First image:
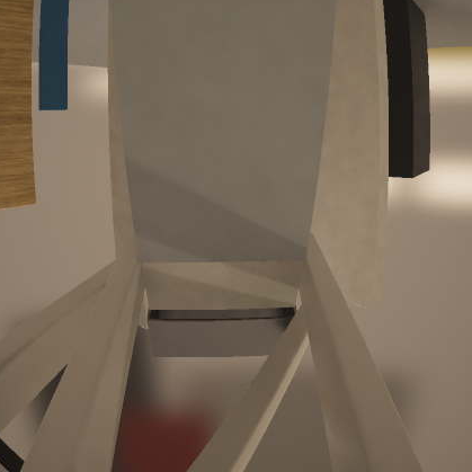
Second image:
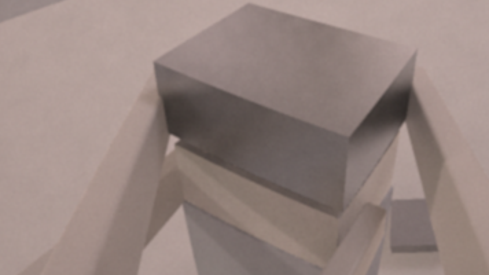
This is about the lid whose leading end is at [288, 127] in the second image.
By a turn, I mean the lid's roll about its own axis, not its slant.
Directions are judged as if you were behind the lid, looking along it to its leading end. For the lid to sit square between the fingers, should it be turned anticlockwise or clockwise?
Anticlockwise
